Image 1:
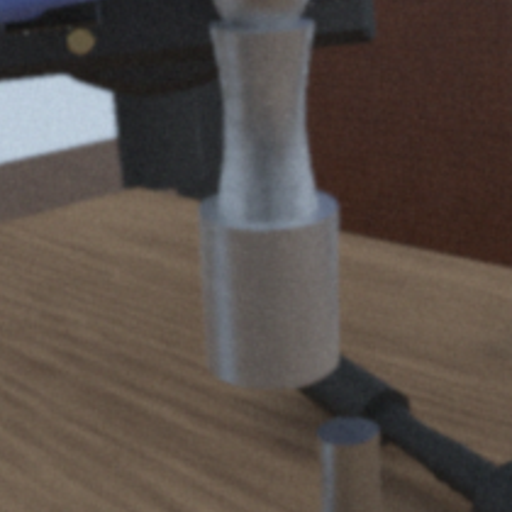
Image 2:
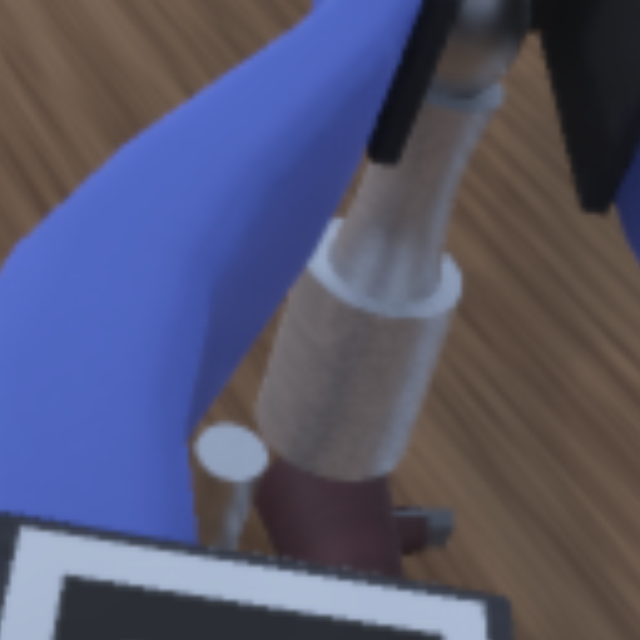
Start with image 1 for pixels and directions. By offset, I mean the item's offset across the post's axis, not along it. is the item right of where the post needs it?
no
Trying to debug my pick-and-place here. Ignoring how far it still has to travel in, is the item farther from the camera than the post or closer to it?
Farther
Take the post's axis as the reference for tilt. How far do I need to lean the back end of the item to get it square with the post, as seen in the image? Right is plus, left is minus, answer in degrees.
-2°
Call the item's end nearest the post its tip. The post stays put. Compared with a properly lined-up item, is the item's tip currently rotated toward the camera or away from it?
The tip is rotated 3° away from the camera.
